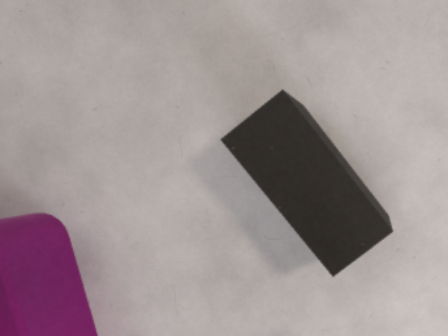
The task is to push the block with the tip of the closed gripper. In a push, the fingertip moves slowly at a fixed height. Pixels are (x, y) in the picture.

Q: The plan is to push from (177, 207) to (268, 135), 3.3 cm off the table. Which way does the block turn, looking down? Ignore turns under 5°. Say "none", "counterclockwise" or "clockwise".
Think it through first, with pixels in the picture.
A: In the picture, it goes mostly right.
The center of mass is at (316, 183).
The push's line passes above the center of mass.
Pushing right, above the center of mass, turns it clockwise.
Answer: clockwise
